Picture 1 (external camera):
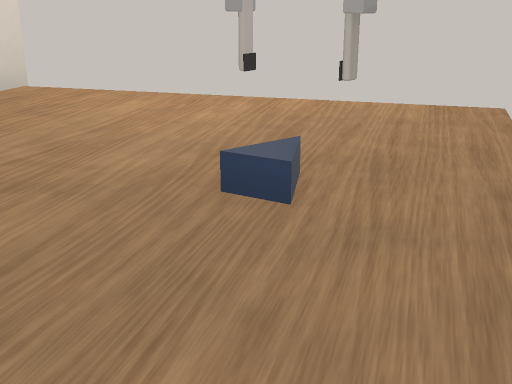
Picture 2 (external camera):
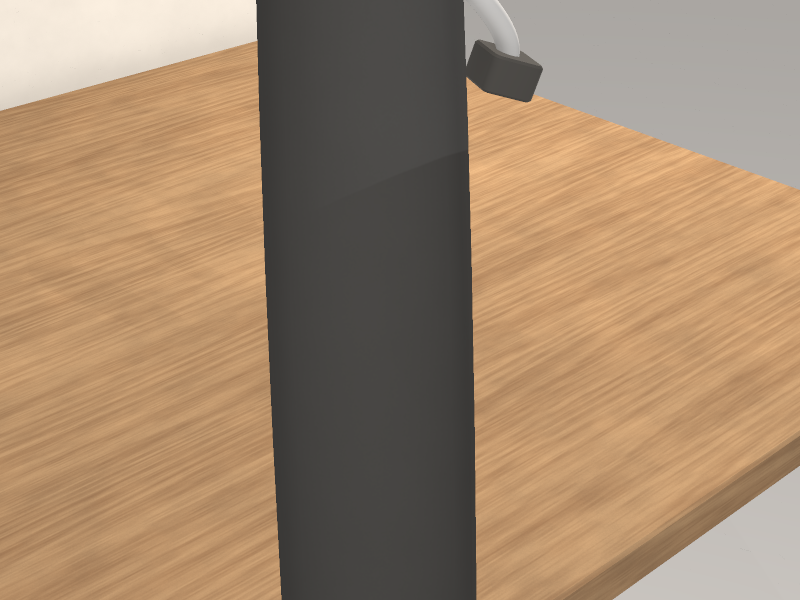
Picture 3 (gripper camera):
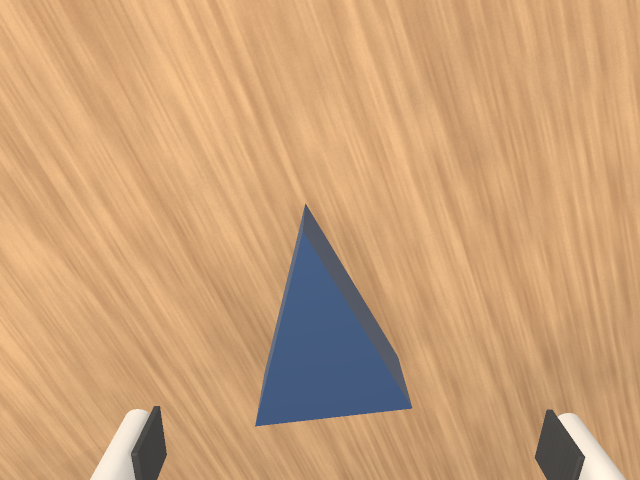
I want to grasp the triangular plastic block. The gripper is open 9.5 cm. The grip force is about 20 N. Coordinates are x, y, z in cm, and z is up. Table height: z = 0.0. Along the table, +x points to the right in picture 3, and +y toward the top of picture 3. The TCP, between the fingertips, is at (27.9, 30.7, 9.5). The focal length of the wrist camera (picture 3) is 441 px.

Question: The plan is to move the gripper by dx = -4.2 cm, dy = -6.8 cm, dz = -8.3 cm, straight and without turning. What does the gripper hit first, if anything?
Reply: The triangular plastic block
